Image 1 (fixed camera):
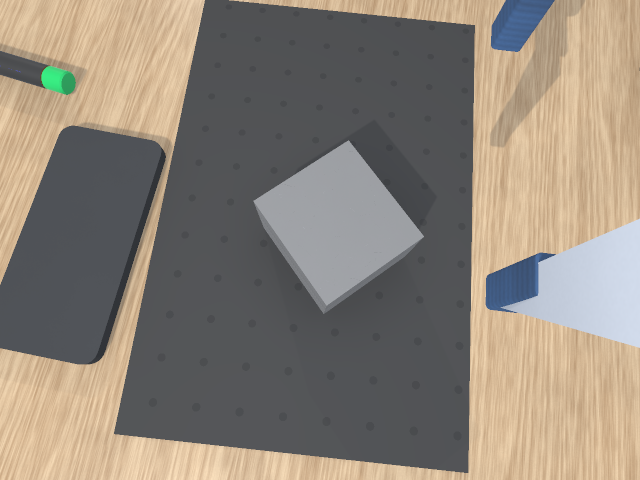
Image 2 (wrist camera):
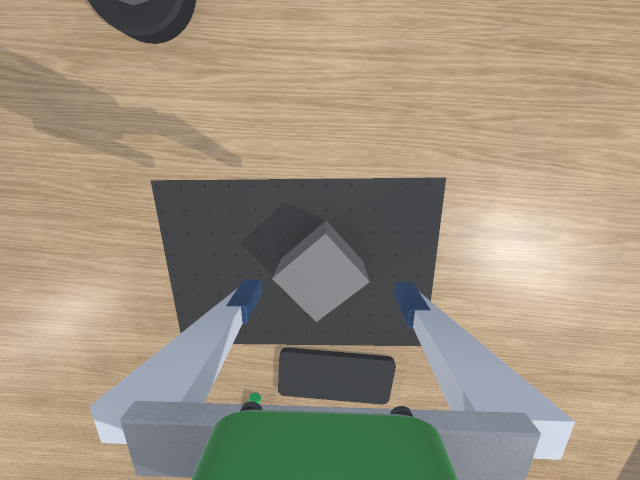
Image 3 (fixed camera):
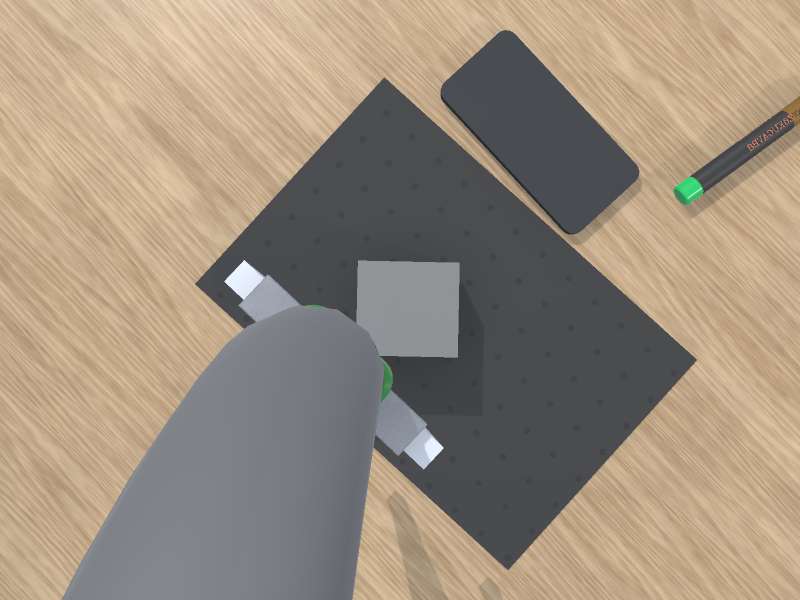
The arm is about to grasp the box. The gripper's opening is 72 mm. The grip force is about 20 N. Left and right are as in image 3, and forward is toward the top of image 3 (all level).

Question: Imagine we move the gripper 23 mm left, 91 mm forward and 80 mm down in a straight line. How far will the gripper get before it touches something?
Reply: All the way
